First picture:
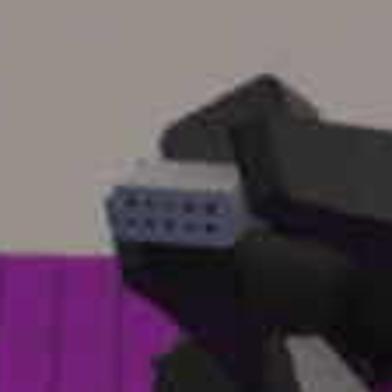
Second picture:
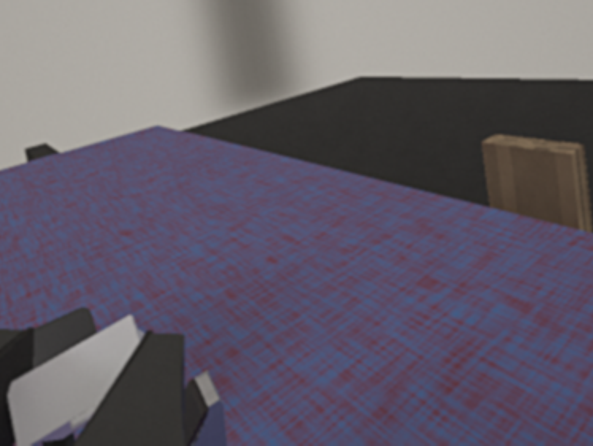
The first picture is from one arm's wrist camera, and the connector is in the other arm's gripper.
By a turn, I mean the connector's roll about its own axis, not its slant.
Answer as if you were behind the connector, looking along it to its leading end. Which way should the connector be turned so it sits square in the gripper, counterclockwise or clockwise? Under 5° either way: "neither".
clockwise
